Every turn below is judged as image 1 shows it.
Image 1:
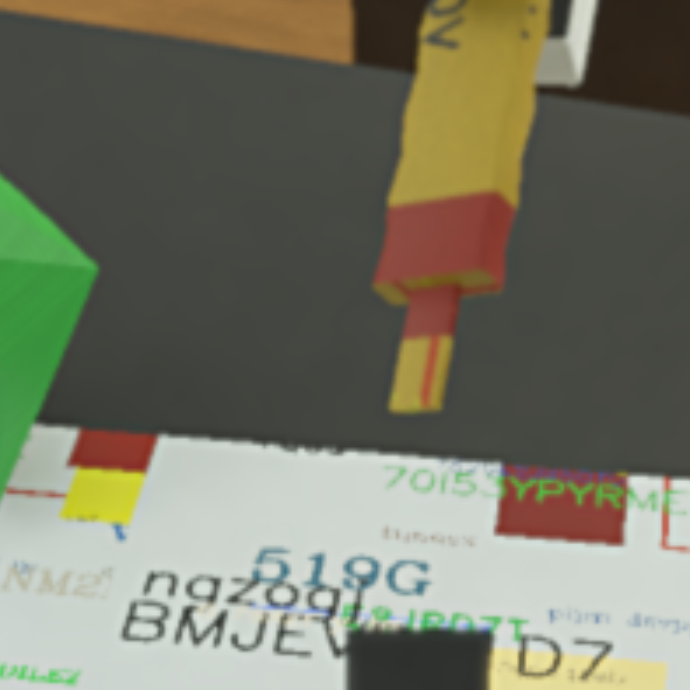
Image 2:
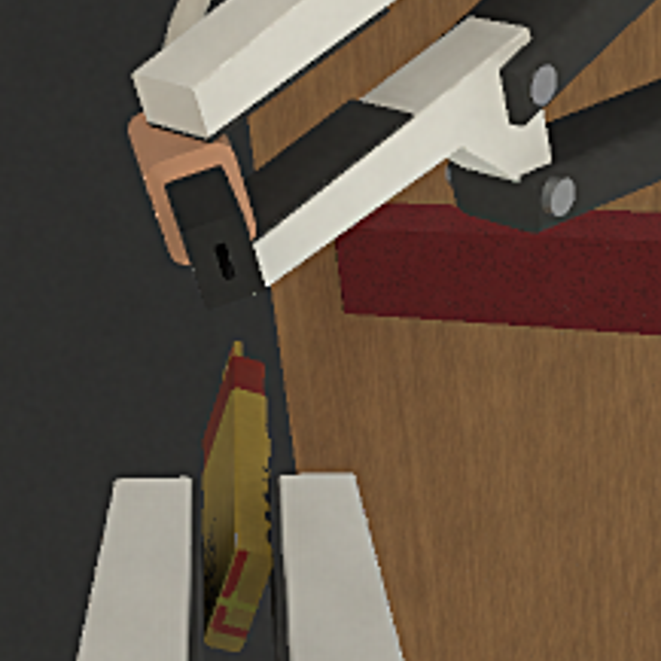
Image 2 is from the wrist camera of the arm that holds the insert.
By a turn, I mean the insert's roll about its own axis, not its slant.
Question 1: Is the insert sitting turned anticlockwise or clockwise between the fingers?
Anticlockwise
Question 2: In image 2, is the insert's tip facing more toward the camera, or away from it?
Away
